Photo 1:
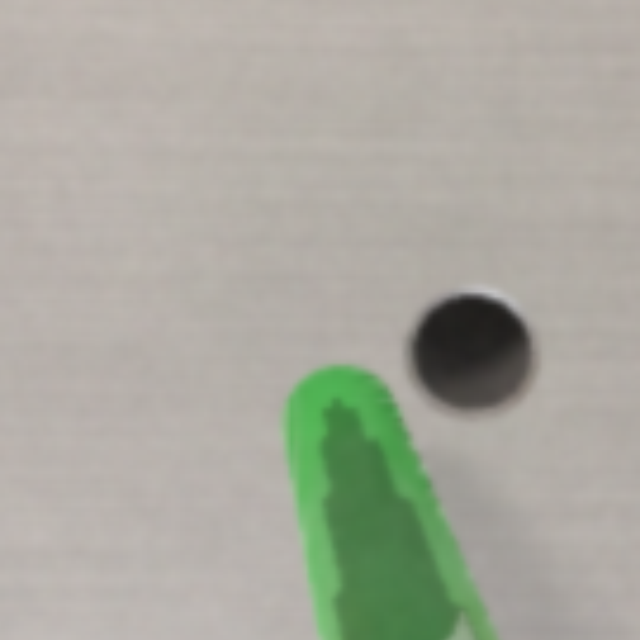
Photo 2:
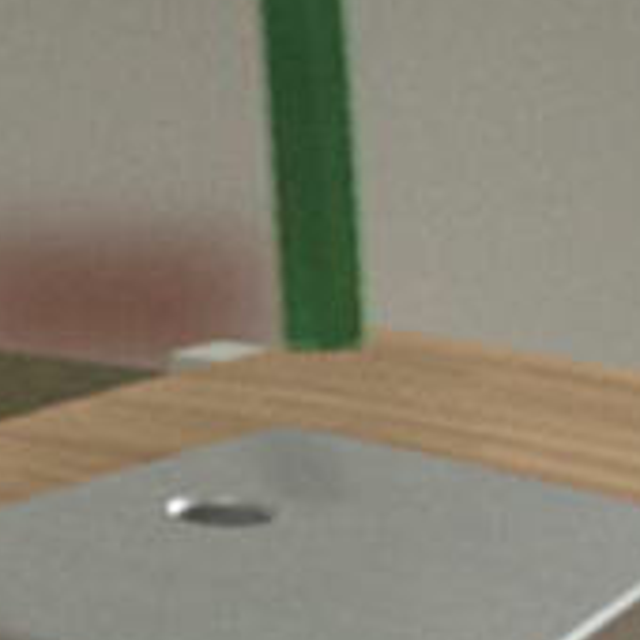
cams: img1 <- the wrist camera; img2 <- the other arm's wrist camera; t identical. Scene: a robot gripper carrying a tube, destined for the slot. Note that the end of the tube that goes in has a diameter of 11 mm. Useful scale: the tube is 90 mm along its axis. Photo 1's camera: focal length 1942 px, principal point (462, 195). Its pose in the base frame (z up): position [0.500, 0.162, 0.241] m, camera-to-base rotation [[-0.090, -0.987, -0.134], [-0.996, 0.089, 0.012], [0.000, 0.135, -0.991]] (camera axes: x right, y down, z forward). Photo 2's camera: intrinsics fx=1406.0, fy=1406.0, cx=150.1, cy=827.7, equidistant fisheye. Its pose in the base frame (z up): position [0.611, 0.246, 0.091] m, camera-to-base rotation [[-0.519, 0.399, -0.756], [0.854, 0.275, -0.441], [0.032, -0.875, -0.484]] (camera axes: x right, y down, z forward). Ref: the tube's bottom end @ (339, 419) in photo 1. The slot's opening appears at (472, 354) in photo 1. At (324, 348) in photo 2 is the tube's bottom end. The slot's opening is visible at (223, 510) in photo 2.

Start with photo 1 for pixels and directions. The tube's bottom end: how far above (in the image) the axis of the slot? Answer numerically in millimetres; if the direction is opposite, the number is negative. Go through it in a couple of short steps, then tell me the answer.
Tip at (339, 419), slot at (472, 354)
Gap along the axis ≈ 23.0 mm
Pushed straight in, it lands at (353, 365)
Its miss has a component of 11.3 px down in the image
Scale that way ≈ 9.33 px/mm
Offset = 11.3 / 9.33 = 1.2 mm
Final answer: -1.2
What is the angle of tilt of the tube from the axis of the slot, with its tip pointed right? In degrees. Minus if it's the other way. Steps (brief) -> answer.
Tip at (339, 419)
50 mm back along its center line: (395, 604)
If it were straight, that would be at (293, 603)
The difference has a component of 101.3 px right
At about 14.72 px/mm, that's 101.3 / 14.72 = 6.9 mm
Its tail end leans asin(6.9 / 50) = 8° that way, so its tip points left
Final answer: -8
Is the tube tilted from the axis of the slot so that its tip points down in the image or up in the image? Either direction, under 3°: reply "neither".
neither
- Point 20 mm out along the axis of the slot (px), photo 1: (473, 399)
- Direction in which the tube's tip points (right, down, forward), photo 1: [-0.14, -0.14, 0.98]
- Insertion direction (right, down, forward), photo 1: [0.00, -0.13, 0.99]
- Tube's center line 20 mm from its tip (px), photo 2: (314, 184)
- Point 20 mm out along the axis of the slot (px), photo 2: (230, 358)
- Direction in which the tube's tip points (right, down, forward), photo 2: [0.08, 0.91, 0.41]
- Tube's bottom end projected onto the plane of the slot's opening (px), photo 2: (311, 528)
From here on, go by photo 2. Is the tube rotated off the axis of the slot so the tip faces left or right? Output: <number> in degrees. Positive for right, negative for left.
7
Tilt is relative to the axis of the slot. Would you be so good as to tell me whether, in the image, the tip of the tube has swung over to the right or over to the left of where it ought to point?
It has swung 7° over to the right.
